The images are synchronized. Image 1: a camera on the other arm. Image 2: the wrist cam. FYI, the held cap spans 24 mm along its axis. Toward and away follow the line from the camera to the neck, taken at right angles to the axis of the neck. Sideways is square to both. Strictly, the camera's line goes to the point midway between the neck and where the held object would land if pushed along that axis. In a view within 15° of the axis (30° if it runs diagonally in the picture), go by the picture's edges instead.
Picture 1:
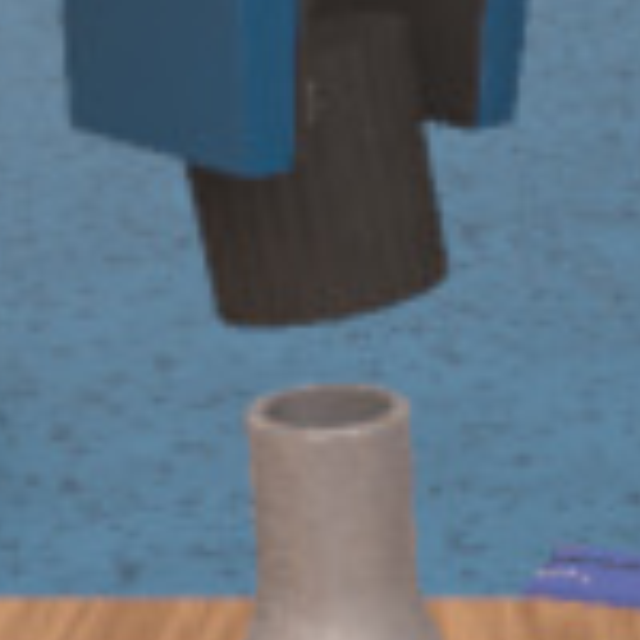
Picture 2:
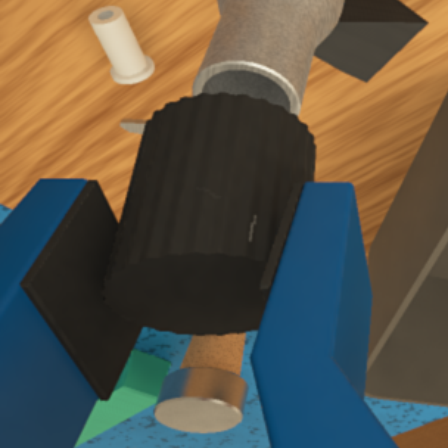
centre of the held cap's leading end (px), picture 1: [332, 292]
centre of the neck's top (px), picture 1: [327, 407]
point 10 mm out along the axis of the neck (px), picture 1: [322, 311]
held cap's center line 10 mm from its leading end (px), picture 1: [313, 192]
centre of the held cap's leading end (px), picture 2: [233, 145]
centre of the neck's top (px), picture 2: [246, 101]
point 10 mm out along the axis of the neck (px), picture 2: [232, 146]
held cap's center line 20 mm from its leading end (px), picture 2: [213, 267]
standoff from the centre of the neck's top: 12.8 mm
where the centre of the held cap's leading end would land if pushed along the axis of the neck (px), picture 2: [251, 87]
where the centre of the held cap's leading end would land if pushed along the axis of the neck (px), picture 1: [339, 416]

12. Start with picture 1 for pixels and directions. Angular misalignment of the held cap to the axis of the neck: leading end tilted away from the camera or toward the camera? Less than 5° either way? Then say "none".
none

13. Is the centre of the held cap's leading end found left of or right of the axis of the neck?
right

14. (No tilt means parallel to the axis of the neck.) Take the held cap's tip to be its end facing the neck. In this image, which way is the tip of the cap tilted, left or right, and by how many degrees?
Right, 8 degrees

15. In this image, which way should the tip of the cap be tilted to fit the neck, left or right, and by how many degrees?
Left, 8 degrees

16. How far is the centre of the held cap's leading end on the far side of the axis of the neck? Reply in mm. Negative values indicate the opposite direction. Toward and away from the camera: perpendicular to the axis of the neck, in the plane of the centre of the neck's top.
-3.2
